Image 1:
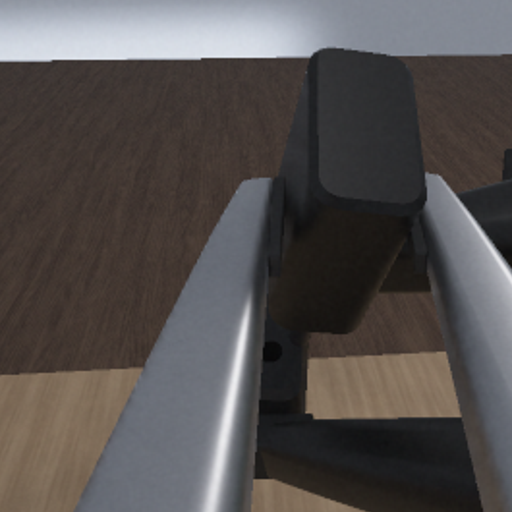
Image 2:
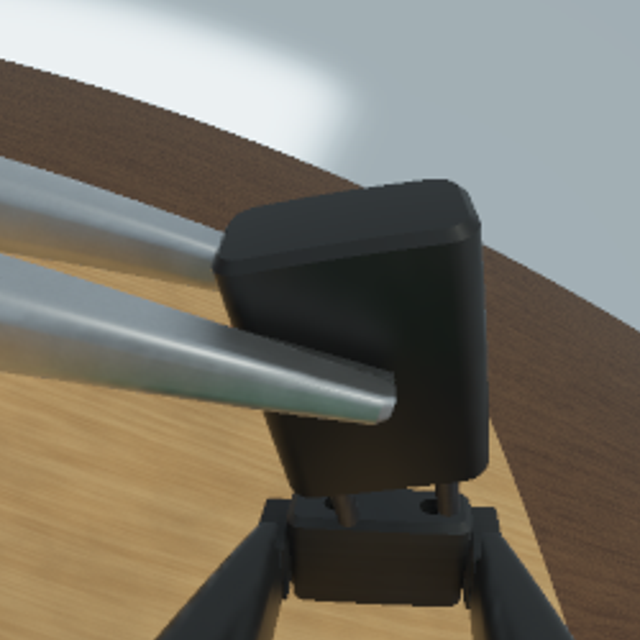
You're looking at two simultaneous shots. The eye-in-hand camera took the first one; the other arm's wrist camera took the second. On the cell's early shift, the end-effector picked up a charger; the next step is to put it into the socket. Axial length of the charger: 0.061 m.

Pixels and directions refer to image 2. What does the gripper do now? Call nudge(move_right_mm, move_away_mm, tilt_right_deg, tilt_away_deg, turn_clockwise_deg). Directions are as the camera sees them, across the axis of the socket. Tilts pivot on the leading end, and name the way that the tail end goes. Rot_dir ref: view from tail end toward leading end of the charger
nudge(-2.9, 5.4, 8, 13, 3)
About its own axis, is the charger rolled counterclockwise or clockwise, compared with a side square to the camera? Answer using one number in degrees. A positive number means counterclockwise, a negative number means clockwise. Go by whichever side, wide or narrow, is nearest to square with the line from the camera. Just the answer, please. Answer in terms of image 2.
-5
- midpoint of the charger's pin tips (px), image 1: (299, 294)
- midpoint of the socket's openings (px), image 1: (274, 311)
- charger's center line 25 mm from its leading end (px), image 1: (322, 235)
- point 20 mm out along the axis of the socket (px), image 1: (268, 251)
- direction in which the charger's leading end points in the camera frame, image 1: [-0.18, 0.67, 0.72]
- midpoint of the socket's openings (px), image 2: (384, 504)
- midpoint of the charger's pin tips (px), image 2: (398, 514)
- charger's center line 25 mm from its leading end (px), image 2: (381, 419)
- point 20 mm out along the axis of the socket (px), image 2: (387, 418)
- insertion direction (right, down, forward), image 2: [0.02, 0.85, 0.52]
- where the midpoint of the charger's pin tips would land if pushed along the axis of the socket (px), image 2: (398, 522)
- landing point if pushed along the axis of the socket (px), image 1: (299, 300)
